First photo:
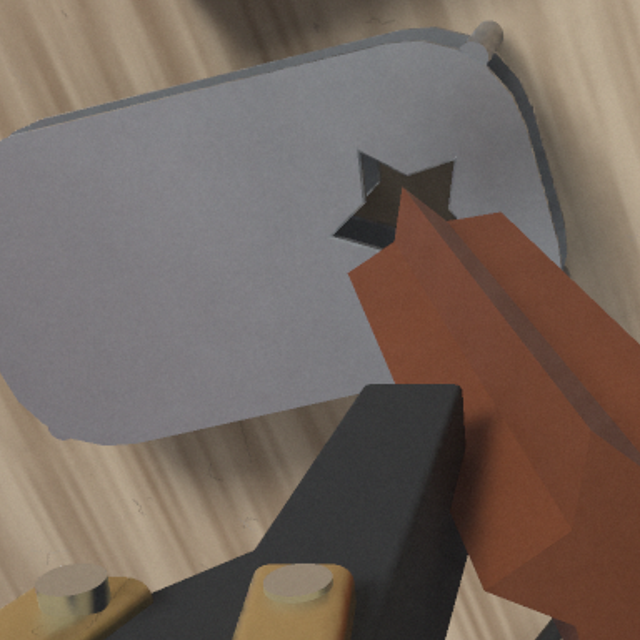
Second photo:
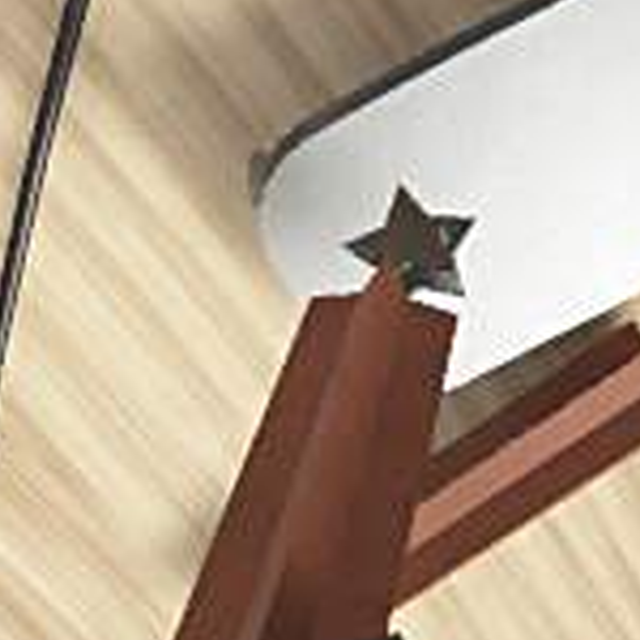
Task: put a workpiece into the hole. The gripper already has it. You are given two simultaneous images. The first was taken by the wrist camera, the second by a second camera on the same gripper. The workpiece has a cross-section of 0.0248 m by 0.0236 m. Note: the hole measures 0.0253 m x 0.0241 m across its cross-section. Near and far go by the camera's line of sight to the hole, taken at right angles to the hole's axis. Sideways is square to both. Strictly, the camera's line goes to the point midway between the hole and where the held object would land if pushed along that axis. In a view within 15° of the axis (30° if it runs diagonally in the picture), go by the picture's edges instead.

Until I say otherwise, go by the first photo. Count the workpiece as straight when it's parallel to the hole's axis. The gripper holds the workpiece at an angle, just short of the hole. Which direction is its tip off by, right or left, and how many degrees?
Left, 12 degrees
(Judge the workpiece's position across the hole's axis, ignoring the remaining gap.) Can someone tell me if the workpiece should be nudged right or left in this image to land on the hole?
It should be nudged left.
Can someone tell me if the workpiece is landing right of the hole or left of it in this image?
It's landing right of it.
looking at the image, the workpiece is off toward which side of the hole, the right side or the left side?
the right side
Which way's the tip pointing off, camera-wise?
Away from the camera.
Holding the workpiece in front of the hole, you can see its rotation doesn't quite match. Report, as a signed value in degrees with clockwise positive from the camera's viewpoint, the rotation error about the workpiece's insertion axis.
+13 degrees
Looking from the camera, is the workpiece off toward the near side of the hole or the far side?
Near side
